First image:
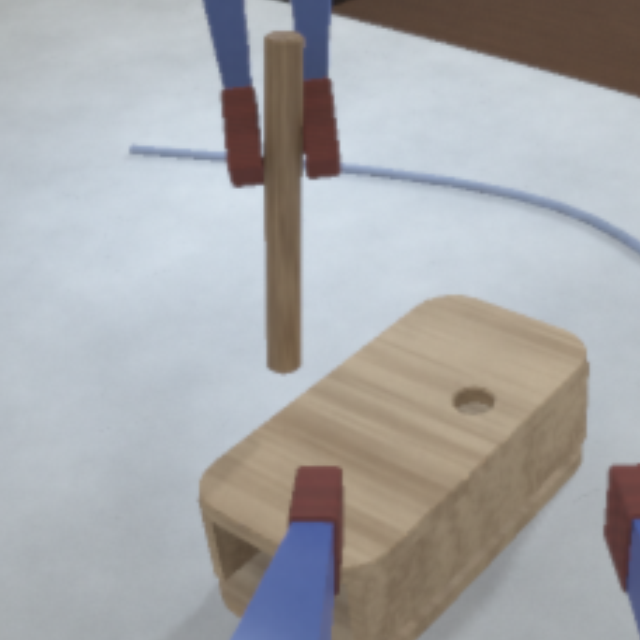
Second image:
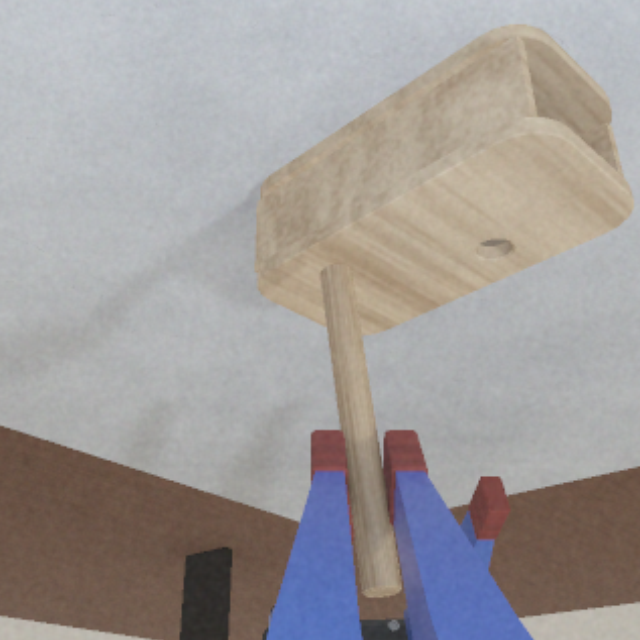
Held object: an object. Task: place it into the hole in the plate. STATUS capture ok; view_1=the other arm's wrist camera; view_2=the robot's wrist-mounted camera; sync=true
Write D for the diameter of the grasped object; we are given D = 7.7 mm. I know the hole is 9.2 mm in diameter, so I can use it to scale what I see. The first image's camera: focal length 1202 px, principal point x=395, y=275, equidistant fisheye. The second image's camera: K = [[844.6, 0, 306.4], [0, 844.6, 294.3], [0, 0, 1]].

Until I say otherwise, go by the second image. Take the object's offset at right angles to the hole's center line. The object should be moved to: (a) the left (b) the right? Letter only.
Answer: b

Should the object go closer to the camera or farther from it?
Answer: Farther

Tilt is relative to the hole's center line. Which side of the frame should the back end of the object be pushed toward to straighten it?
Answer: Left

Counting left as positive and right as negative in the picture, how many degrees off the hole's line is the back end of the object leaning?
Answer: -6°

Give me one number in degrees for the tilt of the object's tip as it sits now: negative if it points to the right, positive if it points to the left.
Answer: +6°
